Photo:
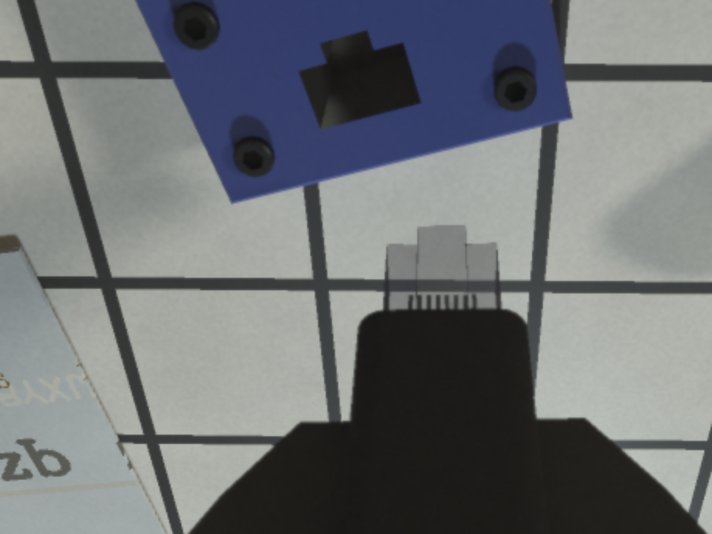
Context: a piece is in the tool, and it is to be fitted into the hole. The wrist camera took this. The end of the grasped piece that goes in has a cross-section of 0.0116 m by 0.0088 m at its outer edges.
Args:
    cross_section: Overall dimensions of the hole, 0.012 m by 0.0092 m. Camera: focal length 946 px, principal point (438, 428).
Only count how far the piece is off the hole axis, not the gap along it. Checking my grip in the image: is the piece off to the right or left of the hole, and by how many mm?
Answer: Right, 11 mm

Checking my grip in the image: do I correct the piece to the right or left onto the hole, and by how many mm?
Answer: Left, 11 mm

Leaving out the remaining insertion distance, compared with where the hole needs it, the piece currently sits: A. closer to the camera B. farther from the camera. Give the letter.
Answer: B

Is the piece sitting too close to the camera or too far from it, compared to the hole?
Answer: Too far

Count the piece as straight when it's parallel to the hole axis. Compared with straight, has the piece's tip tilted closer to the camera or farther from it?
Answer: Closer to the camera.

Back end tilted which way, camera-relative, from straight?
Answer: Away from the camera.

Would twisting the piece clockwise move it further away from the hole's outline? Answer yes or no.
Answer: Yes

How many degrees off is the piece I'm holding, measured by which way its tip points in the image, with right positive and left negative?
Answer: -1.5°

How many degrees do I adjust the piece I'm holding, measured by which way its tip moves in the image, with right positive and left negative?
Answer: 1.5°

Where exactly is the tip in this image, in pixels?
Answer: (442, 268)

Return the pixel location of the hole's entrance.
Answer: (360, 87)

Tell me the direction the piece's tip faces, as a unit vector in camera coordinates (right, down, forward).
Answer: [0.00, -0.72, 0.69]

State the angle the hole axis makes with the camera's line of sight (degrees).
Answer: 23.6°

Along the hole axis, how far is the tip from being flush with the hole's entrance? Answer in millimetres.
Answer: 15 mm

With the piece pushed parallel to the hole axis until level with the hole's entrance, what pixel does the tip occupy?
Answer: (444, 197)

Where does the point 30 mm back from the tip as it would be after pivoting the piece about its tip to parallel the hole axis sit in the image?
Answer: (436, 464)
